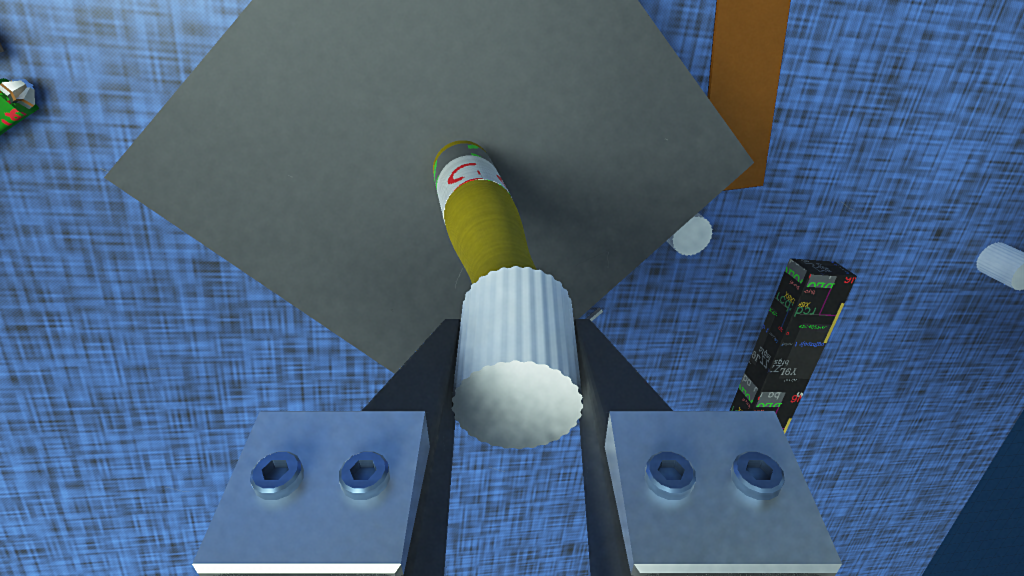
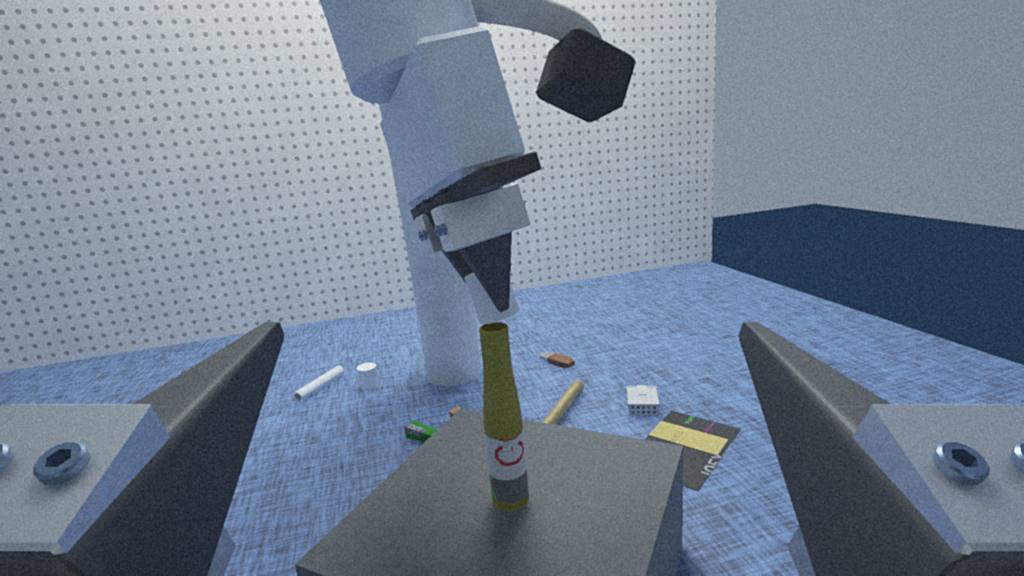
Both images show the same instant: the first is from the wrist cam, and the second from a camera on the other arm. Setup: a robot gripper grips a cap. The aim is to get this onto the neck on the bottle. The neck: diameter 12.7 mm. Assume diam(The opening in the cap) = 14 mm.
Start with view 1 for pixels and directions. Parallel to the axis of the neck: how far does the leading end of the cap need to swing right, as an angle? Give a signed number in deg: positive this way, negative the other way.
-13
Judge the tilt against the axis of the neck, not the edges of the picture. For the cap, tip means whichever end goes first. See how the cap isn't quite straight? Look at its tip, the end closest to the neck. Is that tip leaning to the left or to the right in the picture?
Right
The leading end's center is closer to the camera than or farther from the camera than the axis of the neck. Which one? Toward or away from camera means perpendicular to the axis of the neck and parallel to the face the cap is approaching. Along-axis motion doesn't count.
closer
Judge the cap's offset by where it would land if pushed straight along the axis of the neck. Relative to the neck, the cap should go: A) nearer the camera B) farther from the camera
B
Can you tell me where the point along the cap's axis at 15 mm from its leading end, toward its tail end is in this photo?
[517, 377]
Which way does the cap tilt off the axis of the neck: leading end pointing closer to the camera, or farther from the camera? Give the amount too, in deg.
5 deg closer
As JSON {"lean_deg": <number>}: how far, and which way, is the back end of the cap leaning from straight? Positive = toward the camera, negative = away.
{"lean_deg": -5}
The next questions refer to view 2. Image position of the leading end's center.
[499, 316]
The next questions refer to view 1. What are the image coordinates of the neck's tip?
[519, 317]
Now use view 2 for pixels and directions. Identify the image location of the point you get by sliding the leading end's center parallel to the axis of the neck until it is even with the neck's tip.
[500, 324]
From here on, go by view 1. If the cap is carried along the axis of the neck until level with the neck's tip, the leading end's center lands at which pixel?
[513, 299]
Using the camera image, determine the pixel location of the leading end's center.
[517, 310]
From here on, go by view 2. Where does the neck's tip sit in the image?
[493, 326]
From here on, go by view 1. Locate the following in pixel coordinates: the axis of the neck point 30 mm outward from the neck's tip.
[565, 435]
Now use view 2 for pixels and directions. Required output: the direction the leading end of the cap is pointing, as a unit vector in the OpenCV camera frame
[0.30, 0.94, 0.15]
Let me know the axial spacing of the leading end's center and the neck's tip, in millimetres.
4
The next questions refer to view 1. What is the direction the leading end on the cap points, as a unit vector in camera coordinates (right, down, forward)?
[0.00, -0.60, 0.80]
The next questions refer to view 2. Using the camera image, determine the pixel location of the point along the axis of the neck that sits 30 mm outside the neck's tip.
[486, 258]
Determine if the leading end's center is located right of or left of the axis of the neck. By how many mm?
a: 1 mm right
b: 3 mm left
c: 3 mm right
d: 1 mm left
c
